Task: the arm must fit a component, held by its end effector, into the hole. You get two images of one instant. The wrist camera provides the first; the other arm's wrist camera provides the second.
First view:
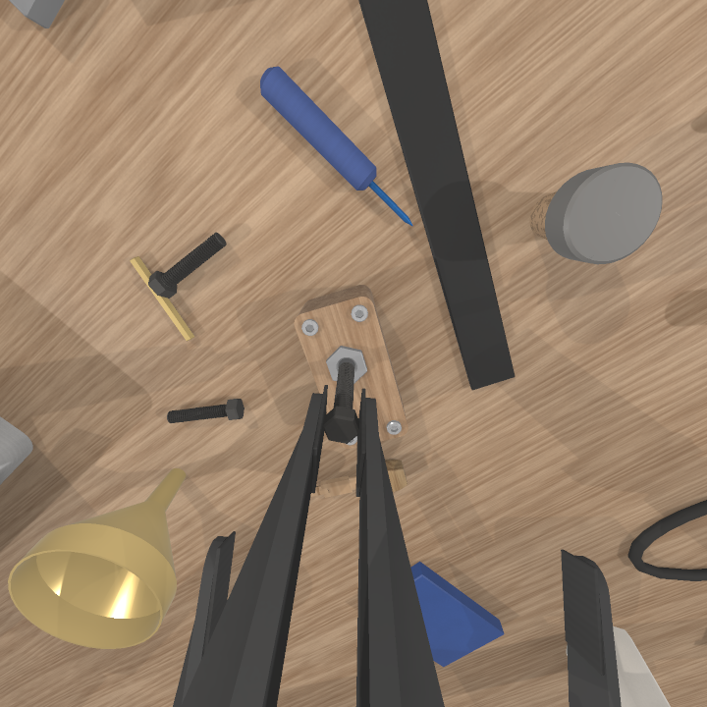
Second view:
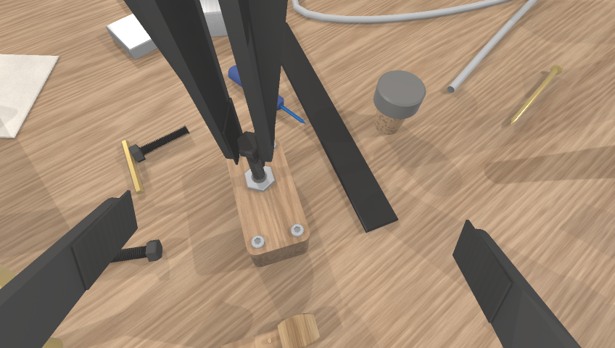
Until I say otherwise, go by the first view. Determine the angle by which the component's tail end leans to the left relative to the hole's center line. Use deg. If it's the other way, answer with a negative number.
0
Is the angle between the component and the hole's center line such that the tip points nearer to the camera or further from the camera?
nearer
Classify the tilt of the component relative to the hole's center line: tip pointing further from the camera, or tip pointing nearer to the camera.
nearer
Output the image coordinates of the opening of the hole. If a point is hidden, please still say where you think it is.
[346, 367]
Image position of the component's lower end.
[346, 368]
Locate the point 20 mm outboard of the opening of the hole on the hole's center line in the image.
[344, 393]
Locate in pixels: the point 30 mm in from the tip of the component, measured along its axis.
[341, 422]
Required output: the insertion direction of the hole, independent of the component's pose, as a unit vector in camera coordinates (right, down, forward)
[0.02, -0.37, 0.93]
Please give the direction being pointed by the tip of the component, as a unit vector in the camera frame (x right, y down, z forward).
[0.03, -0.47, 0.88]
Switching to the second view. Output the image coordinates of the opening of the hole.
[259, 176]
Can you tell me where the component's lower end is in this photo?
[258, 174]
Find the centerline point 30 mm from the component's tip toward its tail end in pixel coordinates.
[250, 146]
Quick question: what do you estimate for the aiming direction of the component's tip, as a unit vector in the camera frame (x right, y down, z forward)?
[-0.02, 0.38, 0.92]
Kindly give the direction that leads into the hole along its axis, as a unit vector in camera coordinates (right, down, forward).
[-0.03, 0.48, 0.87]
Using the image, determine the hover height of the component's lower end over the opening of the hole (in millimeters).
1.7 mm
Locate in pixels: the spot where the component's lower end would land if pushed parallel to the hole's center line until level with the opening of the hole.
[259, 176]
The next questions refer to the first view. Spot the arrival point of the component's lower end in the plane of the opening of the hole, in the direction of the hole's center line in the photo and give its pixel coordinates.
[346, 366]
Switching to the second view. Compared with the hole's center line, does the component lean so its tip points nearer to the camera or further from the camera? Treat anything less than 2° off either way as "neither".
further
